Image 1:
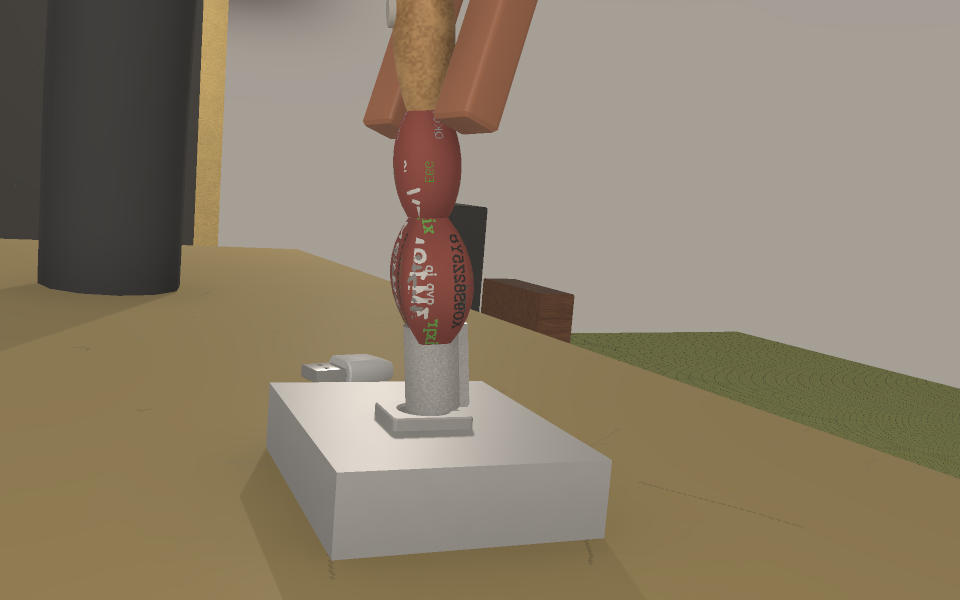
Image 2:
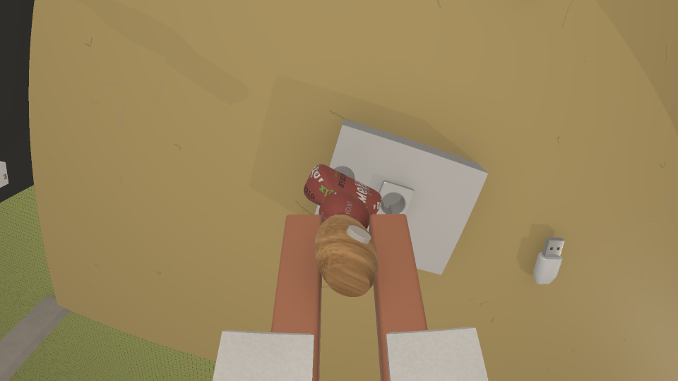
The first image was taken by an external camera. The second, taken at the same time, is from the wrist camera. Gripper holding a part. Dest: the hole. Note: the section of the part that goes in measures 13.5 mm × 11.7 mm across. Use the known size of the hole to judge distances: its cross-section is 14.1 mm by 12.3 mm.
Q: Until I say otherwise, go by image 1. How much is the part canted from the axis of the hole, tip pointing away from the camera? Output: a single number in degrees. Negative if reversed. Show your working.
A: If it were straight, the part would be seen about 76° from end-on
It's seen about 76° from end-on
Its back end leans 76 - 76 = 0°
Answer: 0
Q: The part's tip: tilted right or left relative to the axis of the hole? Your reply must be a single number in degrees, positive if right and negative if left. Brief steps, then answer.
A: Tip at (432, 407)
50 mm back along its center line: (427, 171)
If it were straight, that would be at (450, 172)
The difference has a component of 23.5 px left
At about 4.84 px/mm, that's 23.5 / 4.84 = 4.9 mm
Its back end leans asin(4.9 / 50) = 6° that way, so its tip points right
Answer: +6
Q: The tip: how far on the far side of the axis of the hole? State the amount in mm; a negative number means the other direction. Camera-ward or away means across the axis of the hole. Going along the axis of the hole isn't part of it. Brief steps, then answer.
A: Image 1: tip at (432, 407), hole at (423, 408)
Image 2: tip at (342, 178), hole at (392, 204)
Let g be the gap along the axis, d the offset away from image 1's camera, and s the offset to the right in image 1
s ≈ 2.0 mm
In image 1 it looks 0.5 mm out along the axis: 0.97 g + 0.25 d = 0.5
In image 2 it looks -20.3 mm across the axis (right is positive): 0.63 d - 0.78 s = -20.3
Solving: g = 8.2 mm, d = -29.7 mm
Answer: -29.7
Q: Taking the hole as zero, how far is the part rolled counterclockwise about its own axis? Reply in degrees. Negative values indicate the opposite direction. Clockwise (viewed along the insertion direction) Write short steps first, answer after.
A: Across its tip, its midline runs from (402, 409) to (462, 405)
Matched to the hole, that would run from (404, 410) to (460, 404)
So it's rolled about 10° clockwise
Answer: -10
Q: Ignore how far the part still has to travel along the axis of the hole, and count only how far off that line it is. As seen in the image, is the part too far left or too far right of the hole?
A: Too far right
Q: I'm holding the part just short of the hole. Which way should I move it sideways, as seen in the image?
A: Left.
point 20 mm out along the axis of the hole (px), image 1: (429, 329)
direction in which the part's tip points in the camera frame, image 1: [0.02, 0.99, 0.13]
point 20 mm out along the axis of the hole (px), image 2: (396, 221)
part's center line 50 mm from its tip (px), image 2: (344, 213)
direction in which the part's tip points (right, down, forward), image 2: [0.00, -0.27, 0.96]
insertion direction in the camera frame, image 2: [0.06, -0.35, 0.94]
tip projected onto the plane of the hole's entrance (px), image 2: (342, 172)
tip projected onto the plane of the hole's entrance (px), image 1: (430, 443)
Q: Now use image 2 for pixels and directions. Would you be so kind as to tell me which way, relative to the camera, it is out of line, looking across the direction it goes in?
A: Toward the camera
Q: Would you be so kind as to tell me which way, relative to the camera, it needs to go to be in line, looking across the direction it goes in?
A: Away from the camera
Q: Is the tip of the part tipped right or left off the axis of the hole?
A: left
